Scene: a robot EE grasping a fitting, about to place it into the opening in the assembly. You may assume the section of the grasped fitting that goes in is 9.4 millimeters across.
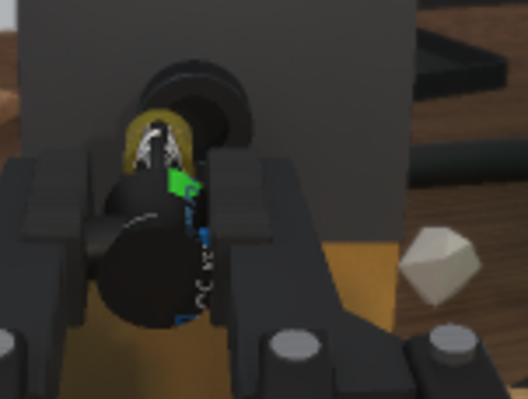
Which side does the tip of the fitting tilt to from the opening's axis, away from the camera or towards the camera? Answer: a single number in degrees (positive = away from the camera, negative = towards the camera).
-8

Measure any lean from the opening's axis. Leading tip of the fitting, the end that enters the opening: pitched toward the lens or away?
Toward the lens

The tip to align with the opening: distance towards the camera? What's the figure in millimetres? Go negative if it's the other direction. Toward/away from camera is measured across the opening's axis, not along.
-2.2

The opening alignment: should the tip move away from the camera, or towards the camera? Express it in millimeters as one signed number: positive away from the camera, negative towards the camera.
2.2

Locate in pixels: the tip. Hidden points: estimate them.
[159, 138]

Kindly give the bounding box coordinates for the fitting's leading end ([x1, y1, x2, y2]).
[128, 110, 190, 165]

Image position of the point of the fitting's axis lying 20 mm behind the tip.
[158, 207]

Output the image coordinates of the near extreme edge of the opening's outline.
[194, 97]

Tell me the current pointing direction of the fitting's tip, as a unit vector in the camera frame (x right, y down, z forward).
[0.00, -0.34, 0.94]

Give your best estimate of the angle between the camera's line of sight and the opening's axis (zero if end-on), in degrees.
17

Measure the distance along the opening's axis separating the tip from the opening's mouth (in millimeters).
11.0

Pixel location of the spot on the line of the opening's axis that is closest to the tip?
[195, 153]

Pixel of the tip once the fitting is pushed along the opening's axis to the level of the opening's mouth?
[160, 116]
